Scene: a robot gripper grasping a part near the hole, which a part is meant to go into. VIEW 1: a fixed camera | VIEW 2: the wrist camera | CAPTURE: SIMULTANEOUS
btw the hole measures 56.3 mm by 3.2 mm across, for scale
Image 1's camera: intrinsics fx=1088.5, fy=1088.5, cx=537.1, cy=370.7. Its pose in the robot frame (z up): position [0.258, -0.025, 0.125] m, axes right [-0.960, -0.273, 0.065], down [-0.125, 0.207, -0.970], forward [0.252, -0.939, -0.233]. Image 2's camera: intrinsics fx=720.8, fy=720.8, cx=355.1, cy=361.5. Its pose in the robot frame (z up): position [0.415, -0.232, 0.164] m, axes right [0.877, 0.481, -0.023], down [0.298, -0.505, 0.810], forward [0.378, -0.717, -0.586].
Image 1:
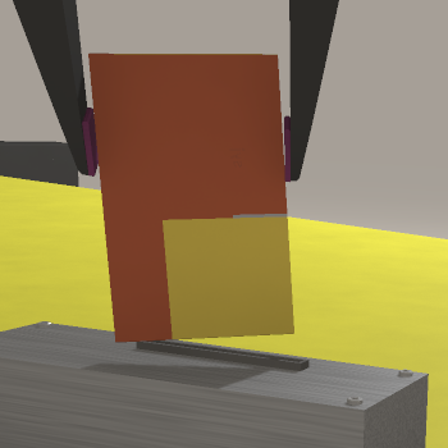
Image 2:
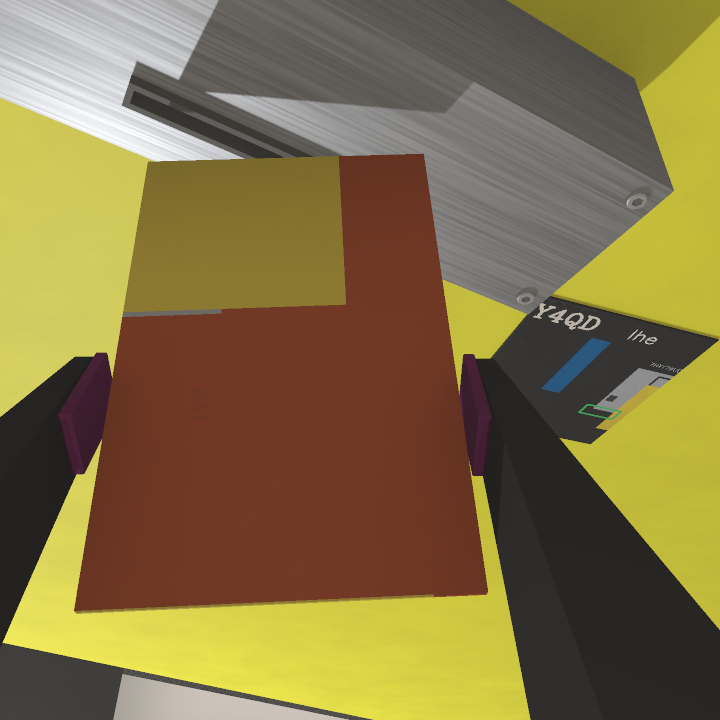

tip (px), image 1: x=206, y=338
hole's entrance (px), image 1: x=221, y=350
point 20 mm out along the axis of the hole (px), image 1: x=221, y=288
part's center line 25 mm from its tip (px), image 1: x=200, y=258
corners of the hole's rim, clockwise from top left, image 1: x=142, y=340, x=148, y=339, x=303, y=360, x=299, y=362
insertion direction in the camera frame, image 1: [-0.06, 0.97, 0.23]
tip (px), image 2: x=286, y=158
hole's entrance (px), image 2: x=268, y=157
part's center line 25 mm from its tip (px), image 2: x=286, y=254
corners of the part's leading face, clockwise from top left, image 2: x=155, y=160, x=416, y=153, x=416, y=156, x=156, y=164
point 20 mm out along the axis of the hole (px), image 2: x=258, y=225
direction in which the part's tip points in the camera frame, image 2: [-0.05, -0.83, 0.55]
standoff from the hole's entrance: 4.7 mm
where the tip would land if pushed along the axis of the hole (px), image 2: x=288, y=143
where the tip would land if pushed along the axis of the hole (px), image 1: x=206, y=352
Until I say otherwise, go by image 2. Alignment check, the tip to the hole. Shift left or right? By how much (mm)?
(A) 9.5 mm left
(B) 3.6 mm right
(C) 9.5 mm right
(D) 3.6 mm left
D
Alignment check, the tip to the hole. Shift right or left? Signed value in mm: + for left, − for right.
3.6
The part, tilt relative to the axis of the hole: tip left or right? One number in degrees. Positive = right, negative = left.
-4
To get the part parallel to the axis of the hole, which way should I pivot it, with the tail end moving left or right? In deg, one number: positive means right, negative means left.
-4
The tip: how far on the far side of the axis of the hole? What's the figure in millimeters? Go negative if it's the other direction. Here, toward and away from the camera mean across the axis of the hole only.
-4.2
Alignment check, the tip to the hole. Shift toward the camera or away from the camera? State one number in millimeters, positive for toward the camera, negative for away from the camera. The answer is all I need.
-4.2
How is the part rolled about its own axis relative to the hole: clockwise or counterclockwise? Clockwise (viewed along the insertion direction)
counterclockwise
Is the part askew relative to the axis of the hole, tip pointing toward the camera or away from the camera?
toward
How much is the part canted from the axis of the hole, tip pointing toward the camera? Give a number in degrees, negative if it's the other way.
2
